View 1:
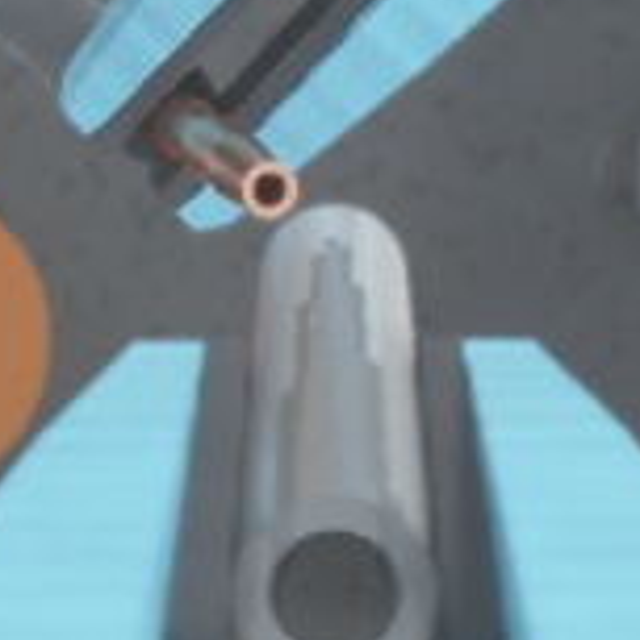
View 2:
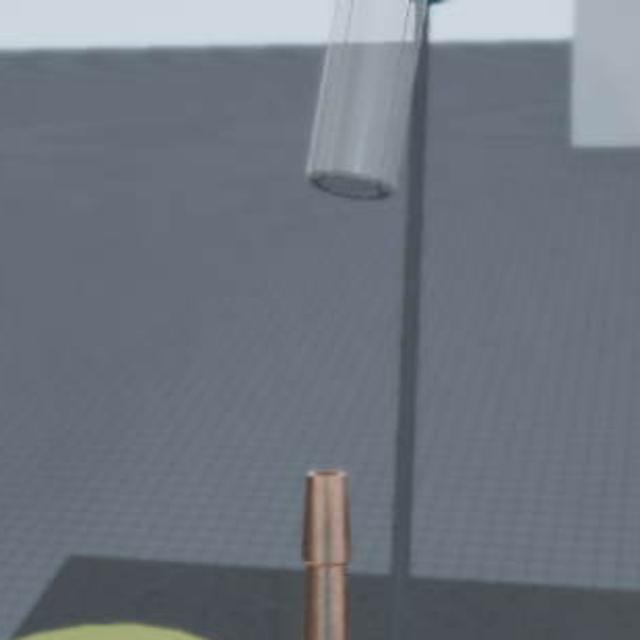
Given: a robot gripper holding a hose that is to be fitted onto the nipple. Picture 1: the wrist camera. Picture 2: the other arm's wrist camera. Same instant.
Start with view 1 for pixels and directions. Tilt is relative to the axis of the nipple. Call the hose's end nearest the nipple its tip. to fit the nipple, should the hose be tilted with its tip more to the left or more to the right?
left

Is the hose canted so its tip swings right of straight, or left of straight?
Right

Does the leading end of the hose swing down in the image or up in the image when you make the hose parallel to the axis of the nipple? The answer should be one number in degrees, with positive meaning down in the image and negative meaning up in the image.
+2.6

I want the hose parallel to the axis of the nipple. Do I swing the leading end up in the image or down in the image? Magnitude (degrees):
down, 2.6°
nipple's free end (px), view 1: (269, 189)
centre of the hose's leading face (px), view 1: (333, 273)
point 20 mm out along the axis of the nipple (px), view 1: (365, 261)
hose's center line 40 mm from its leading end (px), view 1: (334, 570)
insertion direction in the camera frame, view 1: [-0.28, -0.06, 0.96]
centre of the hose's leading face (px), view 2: (350, 187)
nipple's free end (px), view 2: (326, 473)
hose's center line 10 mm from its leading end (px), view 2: (370, 65)
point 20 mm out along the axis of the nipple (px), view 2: (326, 223)
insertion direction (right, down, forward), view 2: [0.00, 0.98, 0.18]
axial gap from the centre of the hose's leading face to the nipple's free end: 22.8 mm
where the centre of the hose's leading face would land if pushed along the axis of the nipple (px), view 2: (349, 470)
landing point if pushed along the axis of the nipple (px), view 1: (227, 190)
